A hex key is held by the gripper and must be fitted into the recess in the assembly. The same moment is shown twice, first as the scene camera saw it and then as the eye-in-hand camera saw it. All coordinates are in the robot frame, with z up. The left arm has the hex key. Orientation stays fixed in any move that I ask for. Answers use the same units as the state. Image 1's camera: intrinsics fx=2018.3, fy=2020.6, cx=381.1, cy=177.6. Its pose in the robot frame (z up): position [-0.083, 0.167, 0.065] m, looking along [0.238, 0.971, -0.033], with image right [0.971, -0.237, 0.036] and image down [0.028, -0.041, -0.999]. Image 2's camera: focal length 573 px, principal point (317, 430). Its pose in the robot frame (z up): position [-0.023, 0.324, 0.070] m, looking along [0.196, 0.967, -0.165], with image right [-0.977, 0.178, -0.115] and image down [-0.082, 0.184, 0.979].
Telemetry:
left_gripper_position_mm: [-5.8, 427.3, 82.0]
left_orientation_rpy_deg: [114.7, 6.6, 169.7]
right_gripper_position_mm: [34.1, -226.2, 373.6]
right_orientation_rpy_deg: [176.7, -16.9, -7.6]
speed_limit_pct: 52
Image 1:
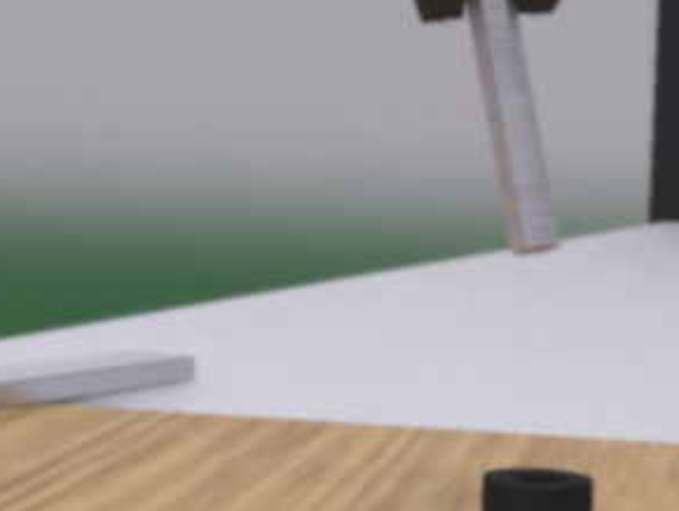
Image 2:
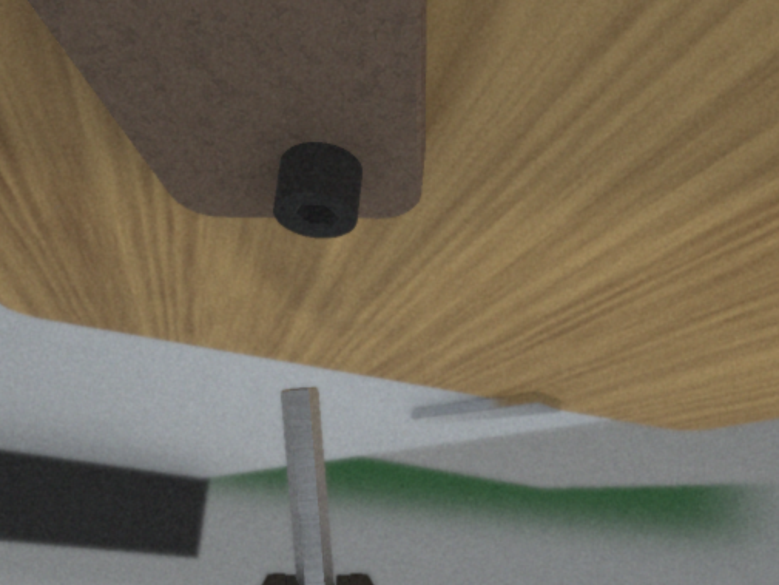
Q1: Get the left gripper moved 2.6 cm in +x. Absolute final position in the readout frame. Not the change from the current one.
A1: [20.2, 427.3, 82.0]
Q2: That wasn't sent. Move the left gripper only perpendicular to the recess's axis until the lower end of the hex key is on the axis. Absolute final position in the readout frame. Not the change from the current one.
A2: [-6.1, 422.4, 82.0]
